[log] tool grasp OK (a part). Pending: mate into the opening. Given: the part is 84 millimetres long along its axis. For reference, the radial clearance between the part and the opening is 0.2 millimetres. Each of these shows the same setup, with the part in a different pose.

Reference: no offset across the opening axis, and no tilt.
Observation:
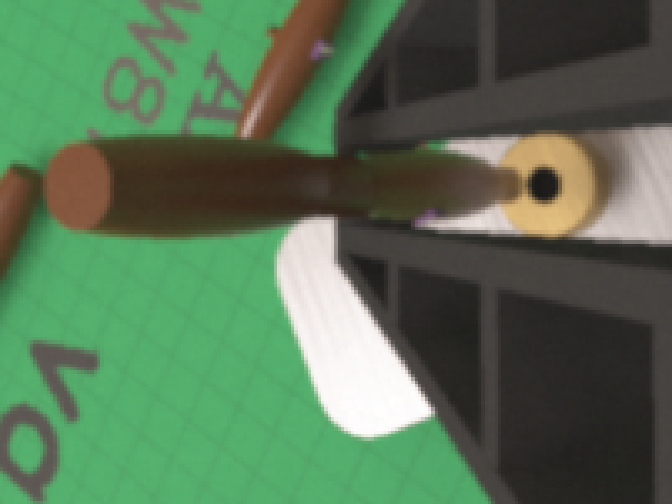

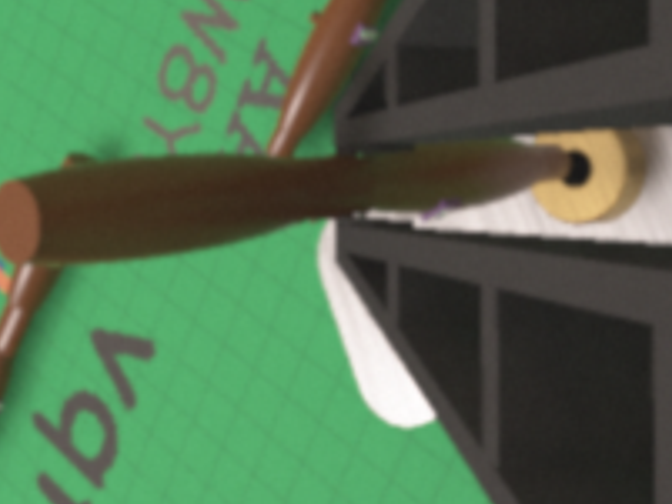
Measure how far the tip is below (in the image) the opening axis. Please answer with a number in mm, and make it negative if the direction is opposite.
-0.9

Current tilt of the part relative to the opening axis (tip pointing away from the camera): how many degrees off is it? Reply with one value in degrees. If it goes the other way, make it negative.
-4

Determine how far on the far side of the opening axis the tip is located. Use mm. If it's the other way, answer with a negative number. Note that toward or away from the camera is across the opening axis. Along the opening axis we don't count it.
-2.2
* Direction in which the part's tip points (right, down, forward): [0.73, -0.06, 0.68]
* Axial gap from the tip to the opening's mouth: 9.7 mm
